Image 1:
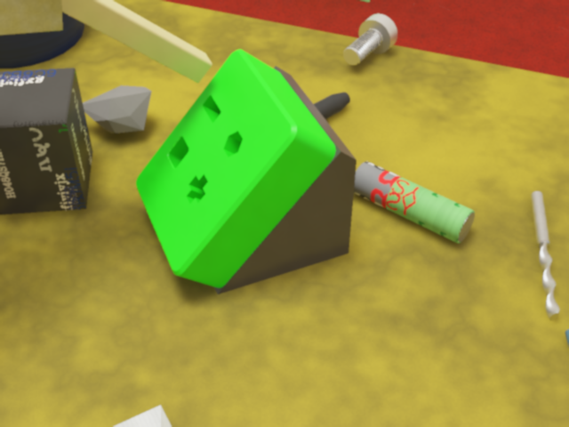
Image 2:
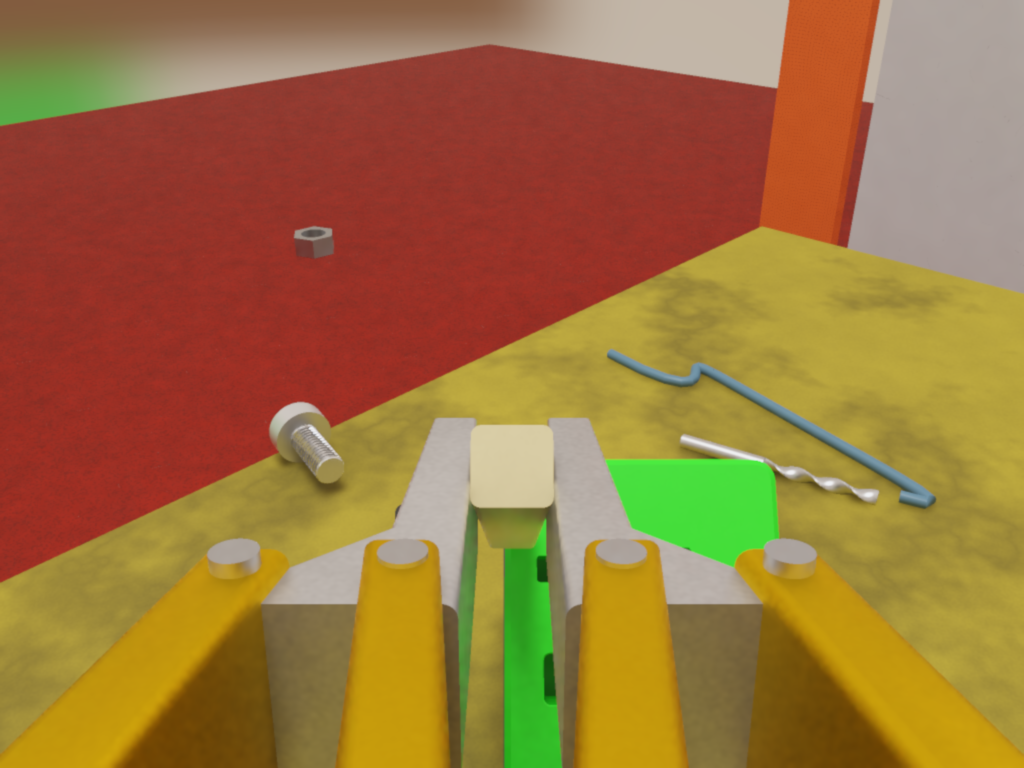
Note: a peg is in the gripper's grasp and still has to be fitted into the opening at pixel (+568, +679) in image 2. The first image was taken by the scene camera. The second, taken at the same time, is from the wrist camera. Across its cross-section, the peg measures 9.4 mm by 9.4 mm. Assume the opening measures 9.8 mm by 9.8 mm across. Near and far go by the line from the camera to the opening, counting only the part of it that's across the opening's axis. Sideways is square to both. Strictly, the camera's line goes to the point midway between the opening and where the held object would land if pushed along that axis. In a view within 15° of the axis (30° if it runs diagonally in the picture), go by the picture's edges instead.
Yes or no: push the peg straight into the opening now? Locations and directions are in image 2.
No. Shift the peg 11.2 mm to the right and 30.2 mm toward the bottom of the picture. Then guide it straight in.
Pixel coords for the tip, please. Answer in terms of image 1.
(201, 68)
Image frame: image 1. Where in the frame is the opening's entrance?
(178, 152)
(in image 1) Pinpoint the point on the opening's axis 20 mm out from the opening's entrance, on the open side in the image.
(135, 133)
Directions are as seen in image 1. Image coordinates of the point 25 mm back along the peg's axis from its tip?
(147, 38)
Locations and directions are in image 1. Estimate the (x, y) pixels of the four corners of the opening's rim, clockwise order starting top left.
(181, 135), (189, 150), (174, 169), (166, 154)
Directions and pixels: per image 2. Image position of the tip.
(511, 524)
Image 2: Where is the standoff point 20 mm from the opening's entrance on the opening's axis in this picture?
(574, 688)
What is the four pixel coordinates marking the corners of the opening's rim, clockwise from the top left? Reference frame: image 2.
(543, 654), (592, 654), (593, 705), (543, 705)
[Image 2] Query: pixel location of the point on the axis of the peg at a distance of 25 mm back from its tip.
(511, 513)
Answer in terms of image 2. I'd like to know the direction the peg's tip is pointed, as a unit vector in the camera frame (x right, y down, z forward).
[0.00, 0.23, 0.97]
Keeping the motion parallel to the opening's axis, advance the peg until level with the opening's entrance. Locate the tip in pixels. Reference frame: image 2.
(512, 527)
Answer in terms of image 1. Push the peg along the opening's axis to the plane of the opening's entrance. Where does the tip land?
(215, 75)
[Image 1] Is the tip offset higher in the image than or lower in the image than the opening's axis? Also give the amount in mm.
32.2 mm higher
